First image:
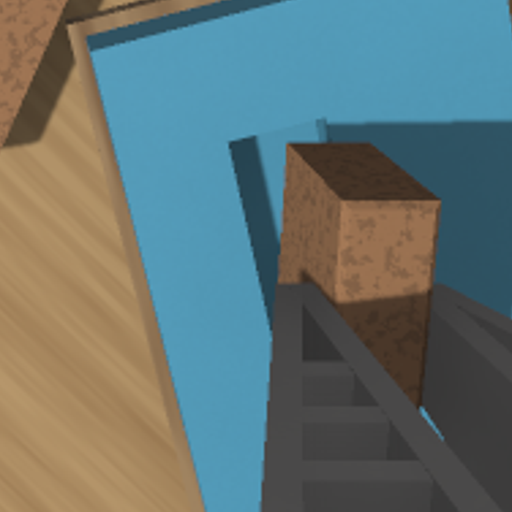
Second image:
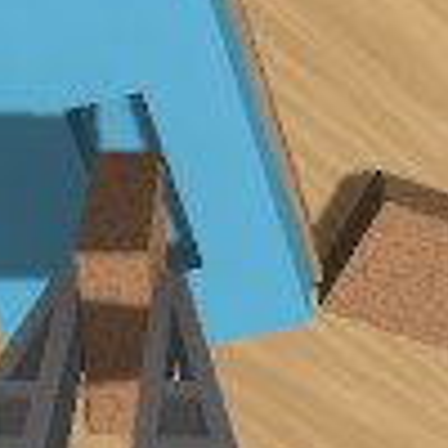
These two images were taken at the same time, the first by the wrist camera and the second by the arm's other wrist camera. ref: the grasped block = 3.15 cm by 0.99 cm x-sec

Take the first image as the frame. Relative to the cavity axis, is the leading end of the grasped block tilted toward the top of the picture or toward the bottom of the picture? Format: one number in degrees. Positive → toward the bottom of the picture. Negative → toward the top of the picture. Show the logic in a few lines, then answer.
Leading end at [317, 262]
20 mm back along its center line: [361, 322]
If it were straight, that would be at [361, 322]
The difference has a component of 0.0 px toward the bottom of the picture
At about 8.58 px/mm, that's 0.0 / 8.58 = 0.0 mm
Its back end leans asin(0.0 / 20) = 0° that way
=> 0
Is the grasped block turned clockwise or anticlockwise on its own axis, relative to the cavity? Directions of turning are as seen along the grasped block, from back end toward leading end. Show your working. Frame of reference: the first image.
Across its leading end, its midline runs from [283, 262] to [351, 262]
Matched to the cavity, that would run from [284, 271] to [351, 254]
So it's rolled about 15° clockwise
=> Clockwise
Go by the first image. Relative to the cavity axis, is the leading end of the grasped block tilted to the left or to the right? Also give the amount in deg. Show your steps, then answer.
Leading end at [317, 262]
20 mm back along its center line: [361, 322]
If it were straight, that would be at [361, 322]
The difference has a component of 0.0 px to the left
At about 9.21 px/mm, that's 0.0 / 9.21 = 0.0 mm
Its back end leans asin(0.0 / 20) = 0° that way
=> 0°
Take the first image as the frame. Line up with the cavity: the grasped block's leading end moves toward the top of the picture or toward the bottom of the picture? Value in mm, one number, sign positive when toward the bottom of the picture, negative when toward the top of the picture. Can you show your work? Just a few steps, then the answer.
Leading end at [317, 262], cavity at [302, 251]
Gap along the axis ≈ 9.5 mm
Pushed straight in, it lands at [300, 239]
Its miss has a component of 12.1 px toward the top of the picture
Scale that way ≈ 7.14 px/mm
Offset = 12.1 / 7.14 = 1.7 mm
=> 1.7
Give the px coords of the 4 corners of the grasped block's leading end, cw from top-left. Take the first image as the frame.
[291, 146], [360, 146], [343, 373], [277, 373]
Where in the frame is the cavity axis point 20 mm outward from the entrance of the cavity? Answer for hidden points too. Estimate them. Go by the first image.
[341, 305]
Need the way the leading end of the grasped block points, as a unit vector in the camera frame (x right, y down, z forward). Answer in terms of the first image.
[0.00, -0.27, 0.96]
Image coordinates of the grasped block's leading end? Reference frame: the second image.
[133, 234]
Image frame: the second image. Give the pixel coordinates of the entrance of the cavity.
[136, 191]
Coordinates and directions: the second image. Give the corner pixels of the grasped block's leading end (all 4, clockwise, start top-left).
[100, 151], [157, 151], [164, 311], [111, 311]
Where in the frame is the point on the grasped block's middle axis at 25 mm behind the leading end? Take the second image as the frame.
[117, 339]
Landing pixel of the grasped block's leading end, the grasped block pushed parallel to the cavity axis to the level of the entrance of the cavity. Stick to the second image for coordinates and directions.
[139, 199]
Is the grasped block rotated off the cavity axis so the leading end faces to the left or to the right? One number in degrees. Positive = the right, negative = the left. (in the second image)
0
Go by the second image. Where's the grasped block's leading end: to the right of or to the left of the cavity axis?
Right
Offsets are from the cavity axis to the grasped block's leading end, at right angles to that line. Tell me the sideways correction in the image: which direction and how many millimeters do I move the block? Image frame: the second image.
Left, 0.7 mm
